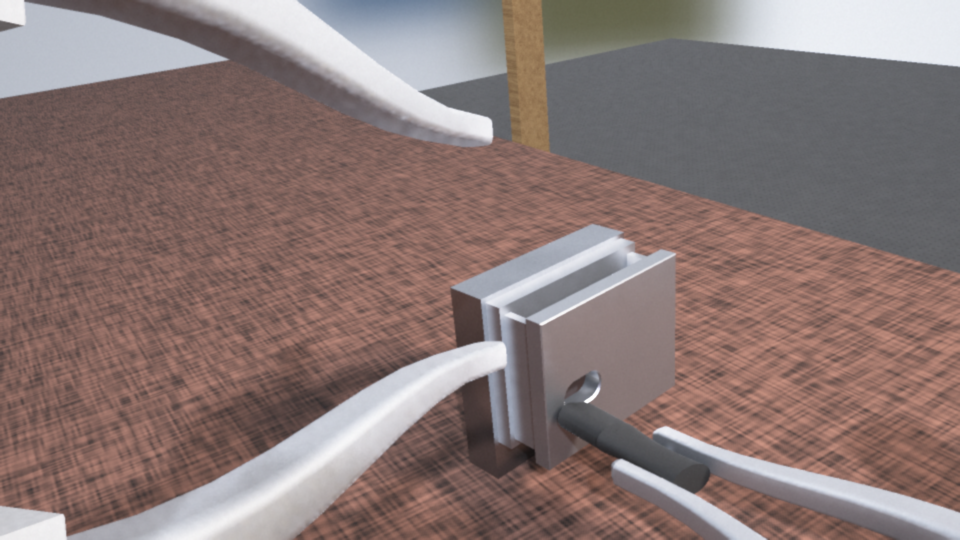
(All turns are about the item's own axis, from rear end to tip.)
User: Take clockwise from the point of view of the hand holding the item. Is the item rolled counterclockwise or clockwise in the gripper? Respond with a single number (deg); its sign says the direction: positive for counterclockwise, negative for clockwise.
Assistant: -24
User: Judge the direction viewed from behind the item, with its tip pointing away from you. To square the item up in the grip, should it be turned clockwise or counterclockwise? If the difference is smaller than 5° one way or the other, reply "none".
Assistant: counterclockwise
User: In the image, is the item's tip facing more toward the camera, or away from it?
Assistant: away
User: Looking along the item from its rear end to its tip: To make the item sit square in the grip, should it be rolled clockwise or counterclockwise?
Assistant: counterclockwise
